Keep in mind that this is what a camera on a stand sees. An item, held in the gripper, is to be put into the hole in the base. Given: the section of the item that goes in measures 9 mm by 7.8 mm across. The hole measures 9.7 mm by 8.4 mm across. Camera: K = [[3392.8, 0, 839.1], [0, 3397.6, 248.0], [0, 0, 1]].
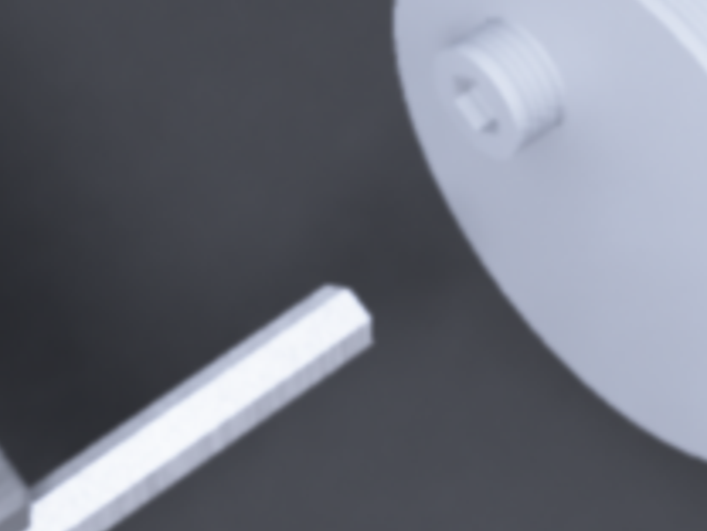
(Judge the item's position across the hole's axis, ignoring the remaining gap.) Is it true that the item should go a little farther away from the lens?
Yes
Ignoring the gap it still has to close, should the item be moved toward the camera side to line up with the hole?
No
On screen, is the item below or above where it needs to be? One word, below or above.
below
